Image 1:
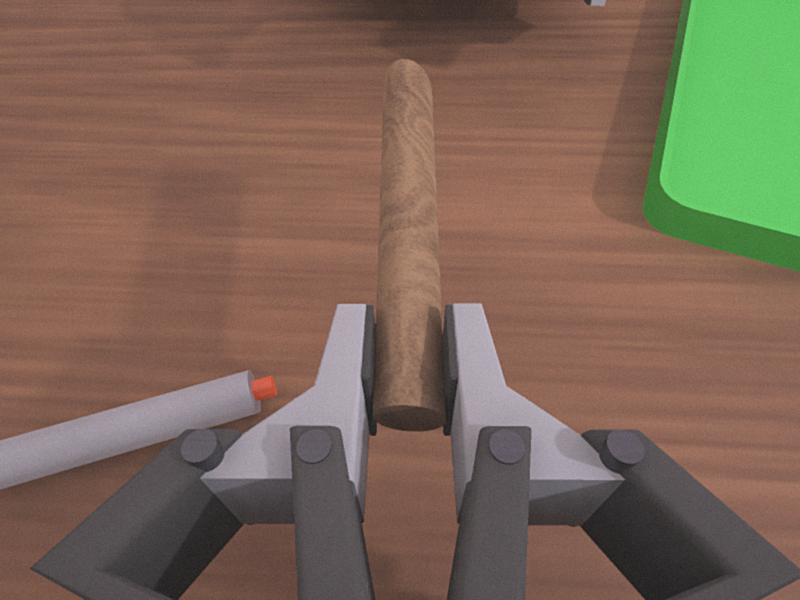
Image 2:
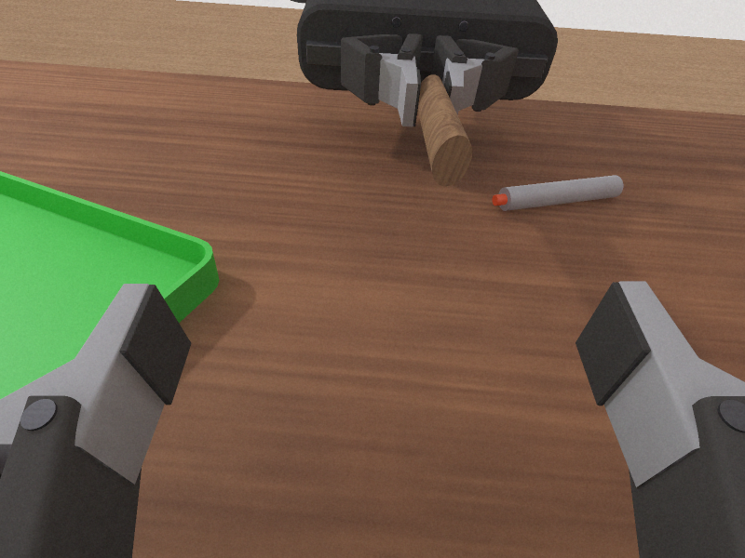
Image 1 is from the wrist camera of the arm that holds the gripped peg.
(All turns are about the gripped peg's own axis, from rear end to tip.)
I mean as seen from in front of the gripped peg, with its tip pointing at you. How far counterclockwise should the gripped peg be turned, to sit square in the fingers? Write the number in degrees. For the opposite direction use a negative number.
13
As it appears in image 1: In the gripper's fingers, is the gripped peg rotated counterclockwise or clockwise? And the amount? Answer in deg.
13 degrees counterclockwise
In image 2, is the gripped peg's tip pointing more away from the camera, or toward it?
Toward
